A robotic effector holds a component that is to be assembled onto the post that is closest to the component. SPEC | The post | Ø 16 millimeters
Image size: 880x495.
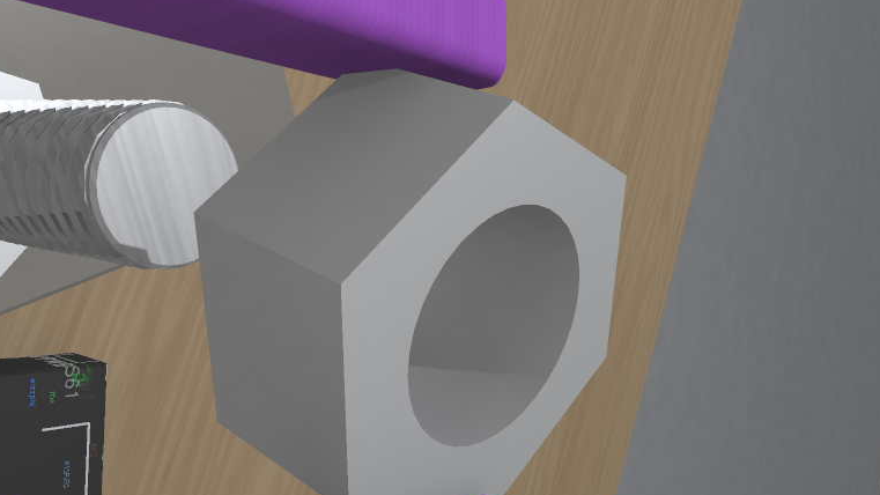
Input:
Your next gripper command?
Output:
Swing the component's rear end 11.8° toward the top of the picture, pivoting on its leading end. Move the component 4 mm toward the top of the picture and 2 mm to the far side. Then push it straight on.

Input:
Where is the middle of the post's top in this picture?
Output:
(173, 187)

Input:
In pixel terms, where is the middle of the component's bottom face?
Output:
(361, 263)

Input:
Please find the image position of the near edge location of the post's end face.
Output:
(97, 176)

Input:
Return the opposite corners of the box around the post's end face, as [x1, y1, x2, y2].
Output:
[96, 107, 239, 265]

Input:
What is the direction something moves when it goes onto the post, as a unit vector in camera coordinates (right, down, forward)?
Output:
[-0.80, -0.12, 0.58]

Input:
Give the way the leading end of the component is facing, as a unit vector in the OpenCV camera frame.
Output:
[-0.76, -0.32, 0.56]

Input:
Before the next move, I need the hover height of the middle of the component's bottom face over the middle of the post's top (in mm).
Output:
28 mm

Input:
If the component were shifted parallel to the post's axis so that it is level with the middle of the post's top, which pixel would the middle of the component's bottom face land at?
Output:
(147, 231)

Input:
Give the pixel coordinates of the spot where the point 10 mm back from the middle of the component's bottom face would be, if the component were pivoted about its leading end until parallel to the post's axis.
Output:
(466, 279)
